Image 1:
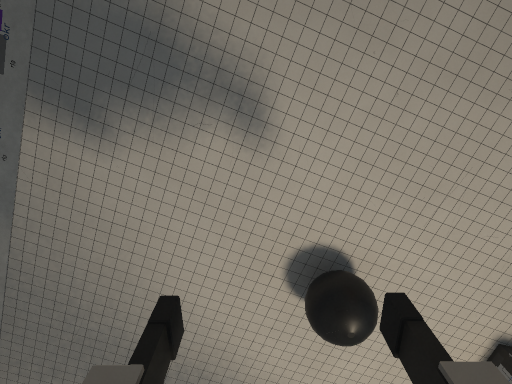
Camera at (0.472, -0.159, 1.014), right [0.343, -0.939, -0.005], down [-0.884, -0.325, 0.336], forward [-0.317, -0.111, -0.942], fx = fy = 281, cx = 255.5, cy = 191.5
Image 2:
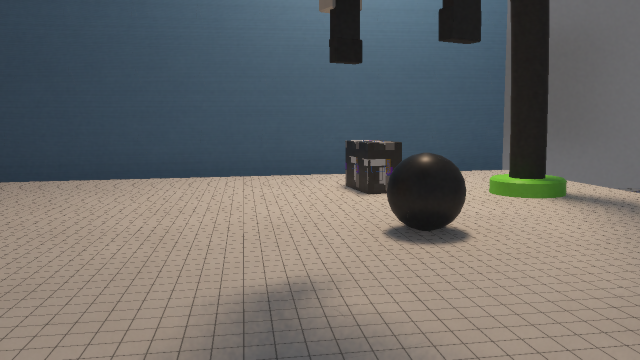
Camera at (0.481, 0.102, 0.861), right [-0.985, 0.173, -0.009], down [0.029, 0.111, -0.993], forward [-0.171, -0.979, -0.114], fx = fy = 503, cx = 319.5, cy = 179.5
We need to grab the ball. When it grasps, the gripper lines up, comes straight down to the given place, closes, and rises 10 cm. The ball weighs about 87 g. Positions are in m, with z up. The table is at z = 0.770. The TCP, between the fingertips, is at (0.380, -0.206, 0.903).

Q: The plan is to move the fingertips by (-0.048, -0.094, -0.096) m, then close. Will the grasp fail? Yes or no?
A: No

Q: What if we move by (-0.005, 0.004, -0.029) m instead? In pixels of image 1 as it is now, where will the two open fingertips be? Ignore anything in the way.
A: (186, 282) and (351, 279)

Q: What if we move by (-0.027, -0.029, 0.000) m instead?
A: (222, 366) and (405, 364)

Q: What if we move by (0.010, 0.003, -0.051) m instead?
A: (202, 242) and (352, 240)

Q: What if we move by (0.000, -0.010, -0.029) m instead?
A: (210, 282) and (375, 280)
